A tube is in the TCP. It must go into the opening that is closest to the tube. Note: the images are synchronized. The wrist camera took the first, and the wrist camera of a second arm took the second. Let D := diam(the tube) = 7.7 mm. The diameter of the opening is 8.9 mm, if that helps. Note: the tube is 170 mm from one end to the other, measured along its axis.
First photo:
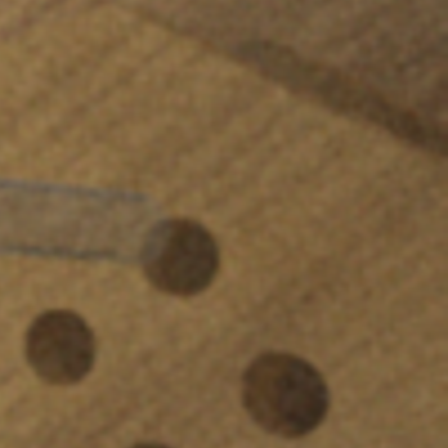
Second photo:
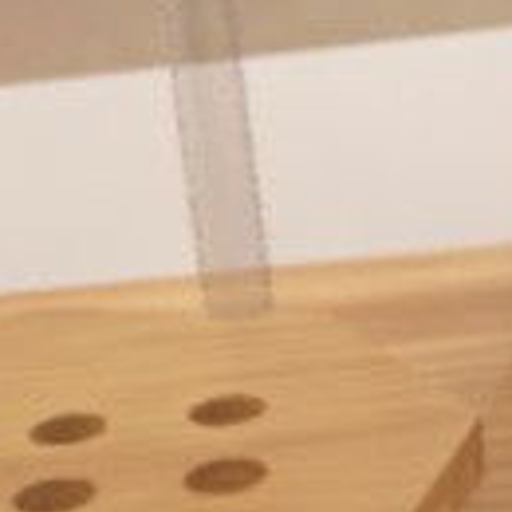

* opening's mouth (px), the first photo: (178, 256)
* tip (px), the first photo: (133, 227)
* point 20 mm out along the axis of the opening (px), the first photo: (70, 241)
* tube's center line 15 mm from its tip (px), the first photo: (53, 220)
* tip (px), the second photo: (239, 308)
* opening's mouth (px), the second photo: (227, 410)
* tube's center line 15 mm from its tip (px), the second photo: (221, 178)
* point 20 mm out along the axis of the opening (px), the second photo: (203, 239)
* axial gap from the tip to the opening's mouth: 11.6 mm
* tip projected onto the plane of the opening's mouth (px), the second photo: (252, 405)
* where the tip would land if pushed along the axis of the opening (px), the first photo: (195, 237)
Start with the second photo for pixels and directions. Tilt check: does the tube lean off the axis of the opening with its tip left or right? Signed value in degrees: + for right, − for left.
0
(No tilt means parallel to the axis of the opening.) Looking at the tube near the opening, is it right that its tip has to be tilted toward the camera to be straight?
Yes
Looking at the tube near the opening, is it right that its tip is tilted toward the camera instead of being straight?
No
